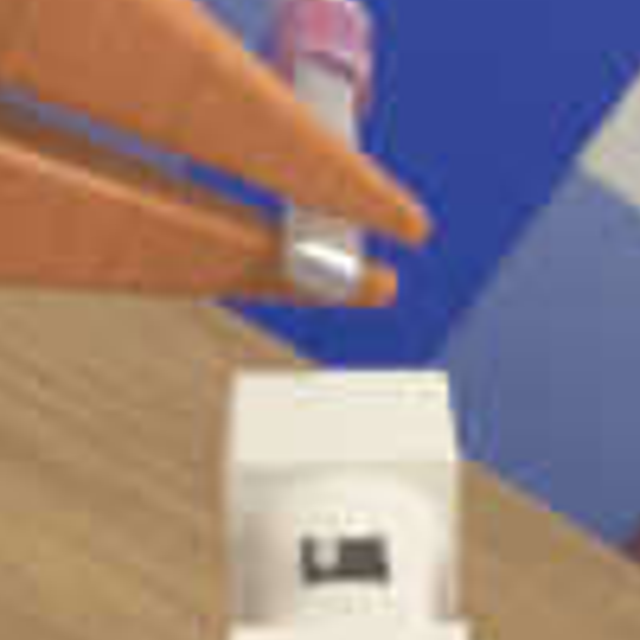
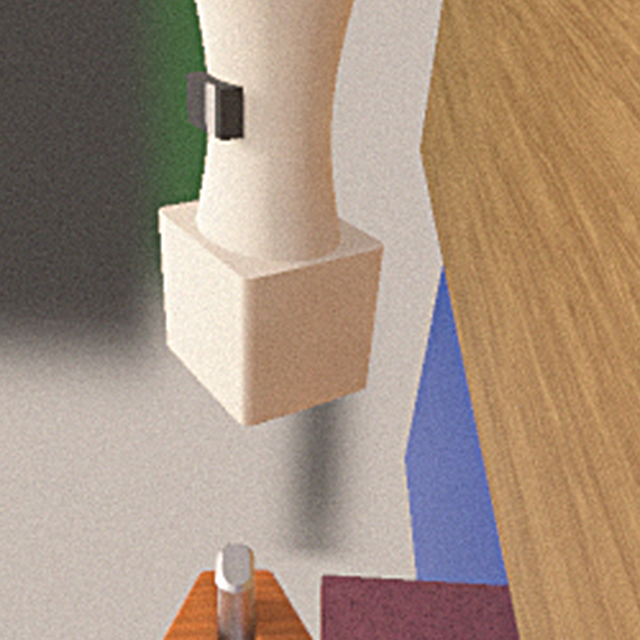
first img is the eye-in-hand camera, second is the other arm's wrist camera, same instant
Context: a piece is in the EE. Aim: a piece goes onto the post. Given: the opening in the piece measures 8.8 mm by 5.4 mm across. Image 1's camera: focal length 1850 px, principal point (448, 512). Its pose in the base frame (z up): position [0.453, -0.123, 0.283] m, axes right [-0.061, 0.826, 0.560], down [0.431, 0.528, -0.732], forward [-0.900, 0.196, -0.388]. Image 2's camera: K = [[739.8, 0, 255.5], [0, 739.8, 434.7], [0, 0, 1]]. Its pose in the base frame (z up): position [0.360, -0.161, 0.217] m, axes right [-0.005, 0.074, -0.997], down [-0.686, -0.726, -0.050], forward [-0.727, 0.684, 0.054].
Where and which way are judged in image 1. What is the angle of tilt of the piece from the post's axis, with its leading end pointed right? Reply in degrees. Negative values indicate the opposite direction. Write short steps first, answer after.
Leading end at (340, 447)
20 mm back along its center line: (345, 574)
If it were straight, that would be at (342, 571)
The difference has a component of 2.1 px right
At about 13.12 px/mm, that's 2.1 / 13.12 = 0.2 mm
Its rear end leans asin(0.2 / 20) = 1° that way, so its leading end points left
Answer: -1

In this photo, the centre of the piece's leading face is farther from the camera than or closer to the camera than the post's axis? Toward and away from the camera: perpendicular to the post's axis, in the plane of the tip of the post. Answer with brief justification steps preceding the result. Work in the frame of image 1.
Image 1: leading end at (340, 447), post at (322, 275)
Image 2: leading end at (263, 366), post at (235, 563)
Let g be the gap along the axis, d the offset away from image 1's camera, and s the offset to the right in image 1
s ≈ 1.4 mm
In image 1 it looks 14.6 mm out along the axis: 0.39 g + 0.92 d - 0.01 s = 14.6
In image 2 it looks 20.5 mm out along the axis: 0.67 g + 0.34 d + 0.66 s = 20.5
Solving: g = 27.0 mm, d = 4.5 mm
Answer: farther

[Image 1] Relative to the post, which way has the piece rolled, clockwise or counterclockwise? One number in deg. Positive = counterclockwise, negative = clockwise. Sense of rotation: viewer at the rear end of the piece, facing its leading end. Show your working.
Across its leading end, its midline runs from (234, 450) to (445, 444)
Matched to the post, that would run from (243, 406) to (433, 486)
So it's rolled about 28° counterclockwise
Answer: 28

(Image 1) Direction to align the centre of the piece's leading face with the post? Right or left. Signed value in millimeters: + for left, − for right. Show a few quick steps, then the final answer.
Leading end at (340, 447), post at (322, 275)
Gap along the axis ≈ 27.1 mm
Pushed straight on, it lands at (337, 316)
Its miss has a component of 14.2 px right
Scale that way ≈ 10.26 px/mm
Offset = 14.2 / 10.26 = 1.4 mm
Answer: 1.4
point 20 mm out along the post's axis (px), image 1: (322, 365)
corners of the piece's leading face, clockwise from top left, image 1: (229, 373), (445, 367), (444, 516), (238, 523)
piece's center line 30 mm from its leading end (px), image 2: (271, 51)
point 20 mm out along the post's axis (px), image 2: (233, 438)
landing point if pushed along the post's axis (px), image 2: (260, 544)

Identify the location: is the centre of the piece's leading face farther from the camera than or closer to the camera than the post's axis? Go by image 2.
farther

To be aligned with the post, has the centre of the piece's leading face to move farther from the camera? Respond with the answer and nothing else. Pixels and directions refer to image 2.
no

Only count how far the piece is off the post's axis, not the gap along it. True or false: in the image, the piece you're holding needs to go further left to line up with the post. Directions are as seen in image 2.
True

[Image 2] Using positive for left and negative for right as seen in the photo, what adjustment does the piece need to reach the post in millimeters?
+3.2 mm
